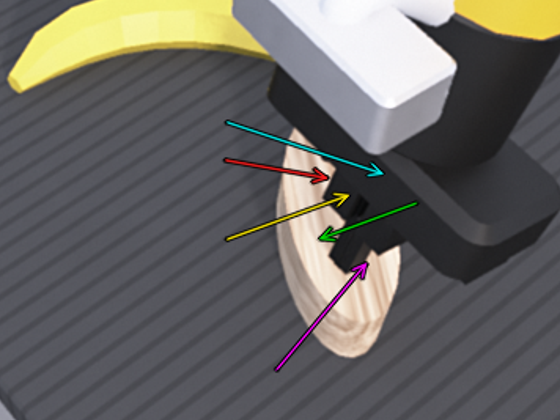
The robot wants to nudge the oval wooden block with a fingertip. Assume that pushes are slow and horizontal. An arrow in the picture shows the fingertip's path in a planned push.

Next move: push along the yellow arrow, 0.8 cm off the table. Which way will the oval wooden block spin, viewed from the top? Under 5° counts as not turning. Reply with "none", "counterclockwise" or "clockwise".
clockwise
